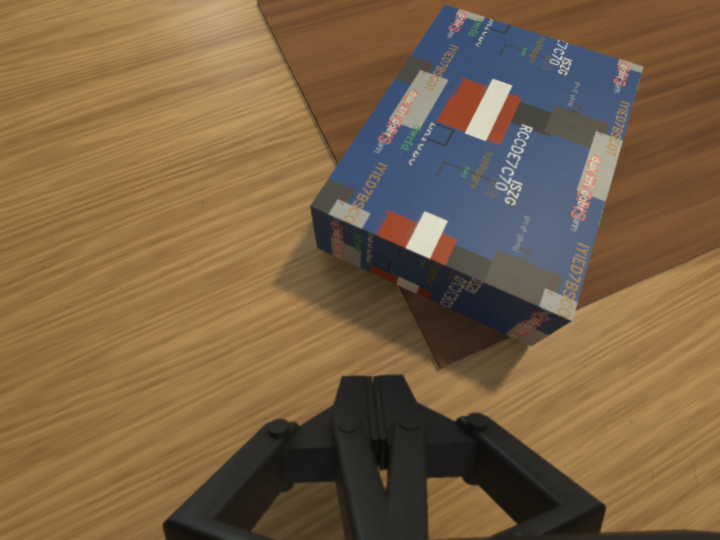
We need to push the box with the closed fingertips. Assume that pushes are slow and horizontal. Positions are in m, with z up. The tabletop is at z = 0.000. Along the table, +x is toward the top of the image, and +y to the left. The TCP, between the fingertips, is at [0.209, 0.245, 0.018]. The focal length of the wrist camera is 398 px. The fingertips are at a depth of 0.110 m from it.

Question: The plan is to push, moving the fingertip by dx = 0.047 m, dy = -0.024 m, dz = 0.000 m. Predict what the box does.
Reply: It slides along with almost no turn.

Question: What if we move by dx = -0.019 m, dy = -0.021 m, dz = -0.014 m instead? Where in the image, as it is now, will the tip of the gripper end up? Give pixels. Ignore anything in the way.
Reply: [445, 466]

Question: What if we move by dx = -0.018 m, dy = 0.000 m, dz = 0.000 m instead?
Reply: [371, 462]

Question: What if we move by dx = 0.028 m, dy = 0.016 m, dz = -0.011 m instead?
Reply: [321, 308]

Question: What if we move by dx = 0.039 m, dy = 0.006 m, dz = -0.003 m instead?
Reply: [352, 268]

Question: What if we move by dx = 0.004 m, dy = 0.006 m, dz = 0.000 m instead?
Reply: [350, 373]
